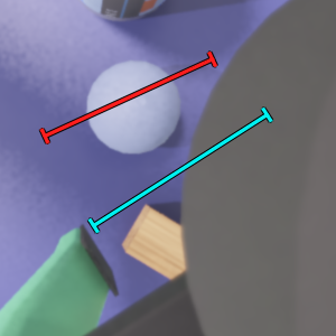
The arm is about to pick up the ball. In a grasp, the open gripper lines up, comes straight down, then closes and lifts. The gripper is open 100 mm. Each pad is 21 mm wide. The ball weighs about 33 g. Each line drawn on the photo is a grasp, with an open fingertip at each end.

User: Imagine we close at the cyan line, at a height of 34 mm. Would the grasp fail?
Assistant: Yes
